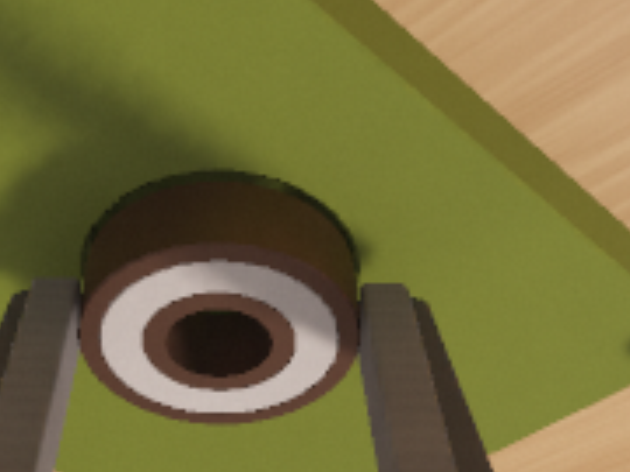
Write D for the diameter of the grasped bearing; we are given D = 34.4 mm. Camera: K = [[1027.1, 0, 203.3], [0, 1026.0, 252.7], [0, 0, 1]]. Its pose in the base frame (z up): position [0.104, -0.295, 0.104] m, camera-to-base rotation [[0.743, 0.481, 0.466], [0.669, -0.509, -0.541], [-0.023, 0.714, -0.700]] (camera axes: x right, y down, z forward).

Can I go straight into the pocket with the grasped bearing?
Yes. It's lined up and straight, so push it straight in.
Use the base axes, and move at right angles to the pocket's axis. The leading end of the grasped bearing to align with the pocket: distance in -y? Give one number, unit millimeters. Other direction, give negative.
+0.1
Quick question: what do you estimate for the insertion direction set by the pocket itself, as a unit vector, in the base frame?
[0.00, 0.00, -1.00]
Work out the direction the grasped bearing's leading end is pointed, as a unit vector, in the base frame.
[0.00, 0.00, -1.00]
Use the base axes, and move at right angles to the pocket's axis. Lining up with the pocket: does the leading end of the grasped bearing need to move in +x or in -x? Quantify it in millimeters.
0.0 mm
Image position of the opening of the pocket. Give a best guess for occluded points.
(219, 275)
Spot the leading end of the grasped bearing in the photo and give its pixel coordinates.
(219, 281)
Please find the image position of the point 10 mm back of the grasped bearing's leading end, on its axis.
(218, 341)
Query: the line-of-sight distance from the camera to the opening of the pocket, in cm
13.3 cm
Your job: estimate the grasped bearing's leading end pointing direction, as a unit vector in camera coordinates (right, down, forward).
[0.02, -0.71, 0.70]
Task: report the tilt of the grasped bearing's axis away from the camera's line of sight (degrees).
47°
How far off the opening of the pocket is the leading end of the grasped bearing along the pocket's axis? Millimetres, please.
1.1 mm
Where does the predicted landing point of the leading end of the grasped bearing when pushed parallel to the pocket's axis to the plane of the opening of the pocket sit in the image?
(219, 274)
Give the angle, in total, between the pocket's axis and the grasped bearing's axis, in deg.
0°
